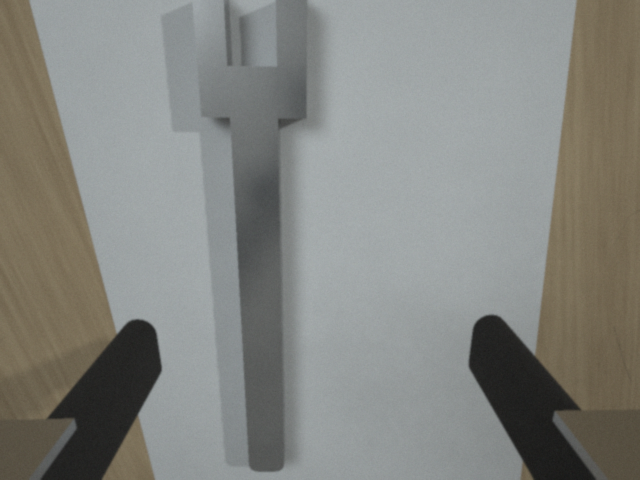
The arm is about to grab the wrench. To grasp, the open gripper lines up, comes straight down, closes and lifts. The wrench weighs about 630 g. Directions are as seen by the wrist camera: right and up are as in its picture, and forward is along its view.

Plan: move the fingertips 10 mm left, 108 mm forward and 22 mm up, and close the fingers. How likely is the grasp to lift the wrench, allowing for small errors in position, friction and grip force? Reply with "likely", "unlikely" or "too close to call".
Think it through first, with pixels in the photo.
Open fingertips: [221, 251] and [375, 249]
Their height above the table: 3 mm
Way in: clear.
The fingers overlap it by 10 mm from their tips.
Width at the pads: 21 mm
Once gripped, the pads press on it head-on.
Weight: about 630 g
Center of mass: [260, 253], 1 mm horizontally from the middle of where it's gripped
The pads can hold that.
Answer: likely
